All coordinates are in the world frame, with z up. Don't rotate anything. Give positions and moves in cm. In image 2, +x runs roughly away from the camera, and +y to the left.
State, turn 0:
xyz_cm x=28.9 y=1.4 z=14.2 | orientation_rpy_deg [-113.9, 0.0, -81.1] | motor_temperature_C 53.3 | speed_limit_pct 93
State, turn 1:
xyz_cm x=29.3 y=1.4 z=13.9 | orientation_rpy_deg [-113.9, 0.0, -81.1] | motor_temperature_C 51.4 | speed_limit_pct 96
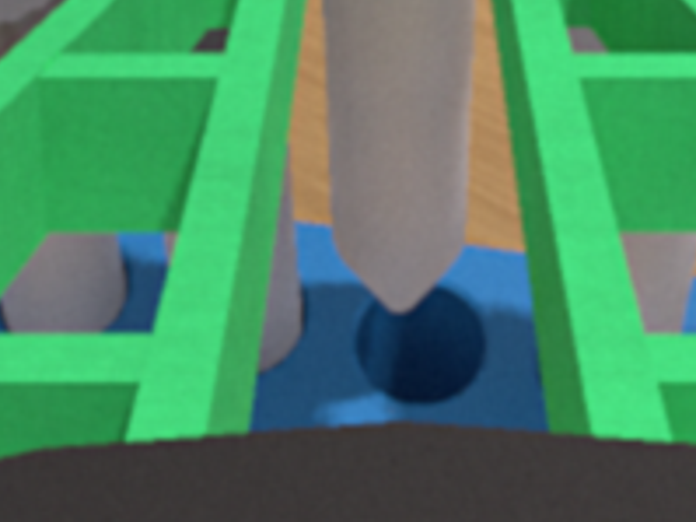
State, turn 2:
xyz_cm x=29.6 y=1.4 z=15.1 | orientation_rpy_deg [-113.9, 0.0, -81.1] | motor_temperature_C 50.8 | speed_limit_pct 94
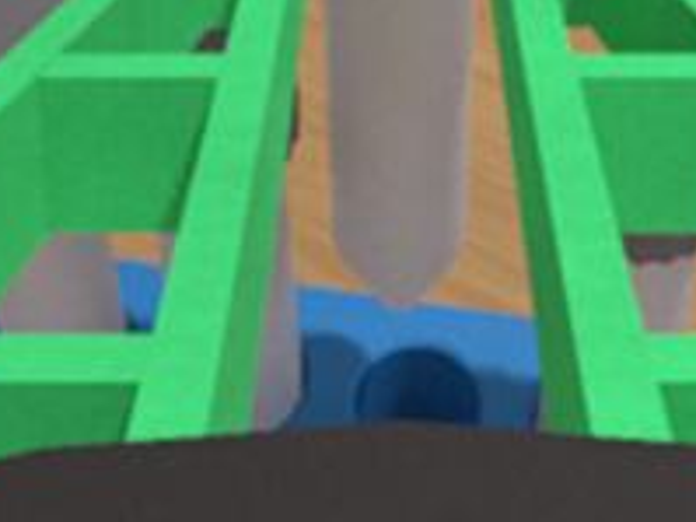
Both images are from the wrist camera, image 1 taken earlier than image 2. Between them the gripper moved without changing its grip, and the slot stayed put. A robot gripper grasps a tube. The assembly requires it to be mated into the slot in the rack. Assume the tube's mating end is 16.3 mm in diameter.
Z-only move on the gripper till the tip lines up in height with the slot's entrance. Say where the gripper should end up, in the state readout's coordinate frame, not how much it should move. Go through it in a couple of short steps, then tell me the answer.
Now at x=29.6 y=1.4 z=15.1
Move by x=0.0 y=0.0 z=-2.1
x: 29.6 + 0.0 = 29.6
y: 1.4 + 0.0 = 1.4
z: 15.1 - 2.1 = 13.0
So: x=29.6 y=1.4 z=13.0
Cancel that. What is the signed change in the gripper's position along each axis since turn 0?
x=0.7 y=0.0 z=0.9
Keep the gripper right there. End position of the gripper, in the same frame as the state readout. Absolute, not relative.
x=29.6 y=1.4 z=15.1
